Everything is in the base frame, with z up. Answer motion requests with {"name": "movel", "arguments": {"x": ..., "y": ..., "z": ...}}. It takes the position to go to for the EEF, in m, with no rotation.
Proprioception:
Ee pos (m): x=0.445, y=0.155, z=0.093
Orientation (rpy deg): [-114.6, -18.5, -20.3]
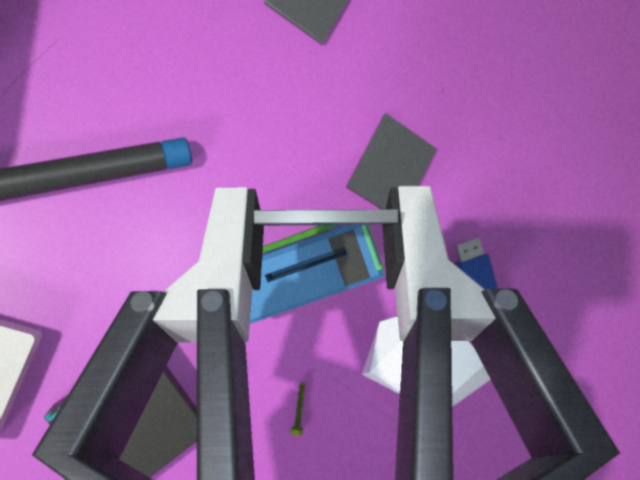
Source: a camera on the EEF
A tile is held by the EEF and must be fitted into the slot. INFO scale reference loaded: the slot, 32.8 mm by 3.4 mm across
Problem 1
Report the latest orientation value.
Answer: [-114.6, -18.5, -20.3]
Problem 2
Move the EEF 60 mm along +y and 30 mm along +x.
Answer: {"name": "movel", "arguments": {"x": 0.475, "y": 0.215, "z": 0.093}}
